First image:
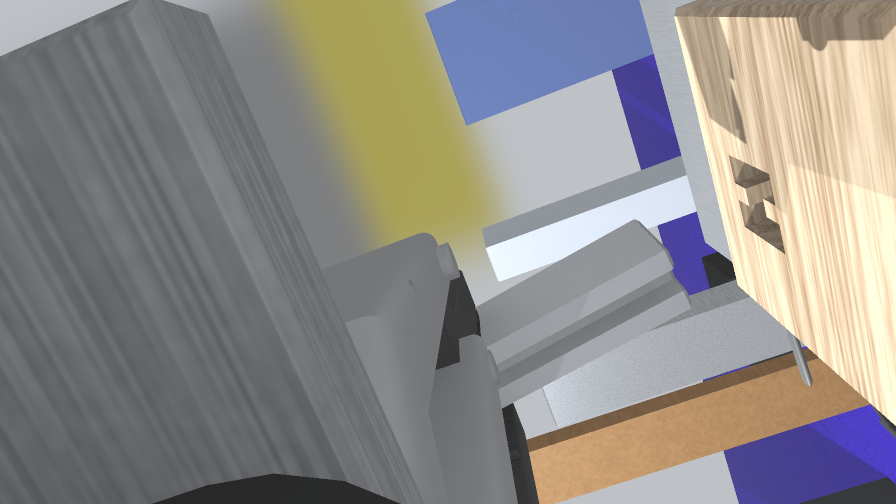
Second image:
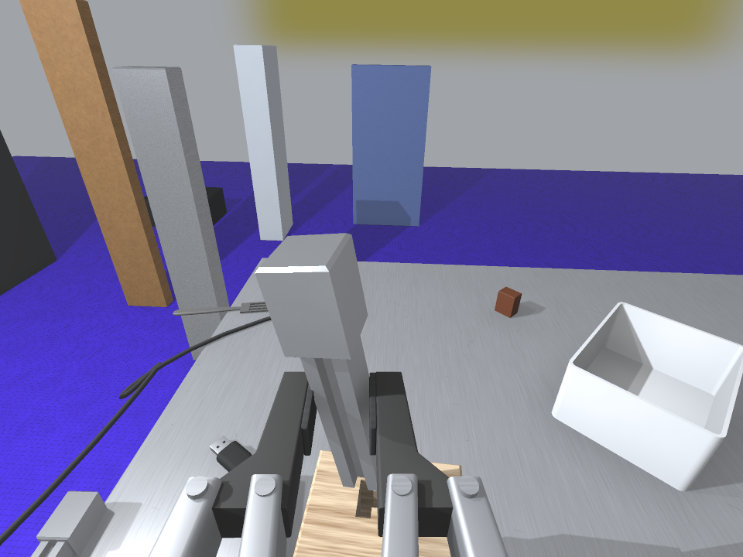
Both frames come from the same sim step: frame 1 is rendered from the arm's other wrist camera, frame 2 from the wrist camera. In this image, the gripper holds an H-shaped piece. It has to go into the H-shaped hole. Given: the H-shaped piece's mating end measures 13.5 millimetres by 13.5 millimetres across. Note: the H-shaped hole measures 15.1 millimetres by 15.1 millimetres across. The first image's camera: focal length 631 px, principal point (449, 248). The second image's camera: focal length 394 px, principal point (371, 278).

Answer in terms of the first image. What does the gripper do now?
Tilt the H-shaped piece's back end 9.5° toward the top of the picture and 2.6° toward the viewer, pivoting on its leading end. Turn it 6.9° anticlockwise, as seen from its back end. Shift the H-shaped piece 4 mm toward the top of the picture and 1 mm toward the viewer. Then guide it straight in.
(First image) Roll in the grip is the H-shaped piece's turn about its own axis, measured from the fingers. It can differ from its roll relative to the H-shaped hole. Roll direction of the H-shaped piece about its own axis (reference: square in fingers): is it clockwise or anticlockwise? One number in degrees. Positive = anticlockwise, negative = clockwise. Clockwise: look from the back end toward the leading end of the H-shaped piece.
-13.9
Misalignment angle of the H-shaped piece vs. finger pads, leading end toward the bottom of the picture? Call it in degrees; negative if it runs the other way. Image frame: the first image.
-9.8
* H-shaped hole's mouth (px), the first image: (755, 202)
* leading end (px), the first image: (665, 260)
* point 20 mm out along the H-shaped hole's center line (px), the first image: (647, 241)
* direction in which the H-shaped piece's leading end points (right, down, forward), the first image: [0.86, -0.49, -0.13]
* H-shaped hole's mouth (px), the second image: (377, 499)
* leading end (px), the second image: (365, 472)
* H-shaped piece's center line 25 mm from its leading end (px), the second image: (353, 427)
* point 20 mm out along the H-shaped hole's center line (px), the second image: (378, 467)
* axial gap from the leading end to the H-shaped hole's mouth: 18 mm
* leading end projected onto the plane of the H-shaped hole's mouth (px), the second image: (365, 500)
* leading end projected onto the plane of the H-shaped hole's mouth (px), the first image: (763, 226)
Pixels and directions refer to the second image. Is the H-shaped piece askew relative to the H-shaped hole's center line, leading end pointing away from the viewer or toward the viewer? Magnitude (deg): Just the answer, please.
0.9° away
